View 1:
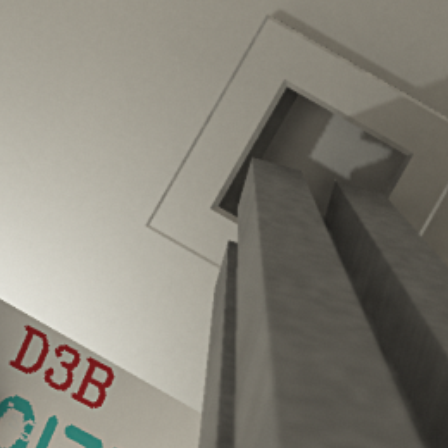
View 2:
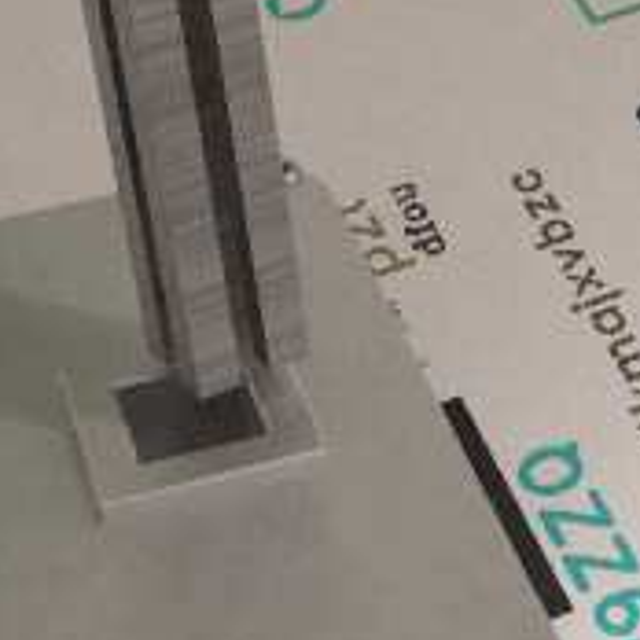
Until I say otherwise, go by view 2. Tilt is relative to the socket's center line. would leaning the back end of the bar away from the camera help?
no

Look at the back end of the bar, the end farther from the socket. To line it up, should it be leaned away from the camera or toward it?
Toward it

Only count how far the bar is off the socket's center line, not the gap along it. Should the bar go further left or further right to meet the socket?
left

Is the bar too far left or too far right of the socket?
right

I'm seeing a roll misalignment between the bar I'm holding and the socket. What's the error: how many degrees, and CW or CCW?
14° CCW

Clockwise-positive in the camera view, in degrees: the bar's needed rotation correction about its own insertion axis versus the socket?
14°

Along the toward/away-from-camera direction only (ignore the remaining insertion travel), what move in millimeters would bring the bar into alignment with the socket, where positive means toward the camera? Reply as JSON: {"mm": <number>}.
{"mm": 3.1}
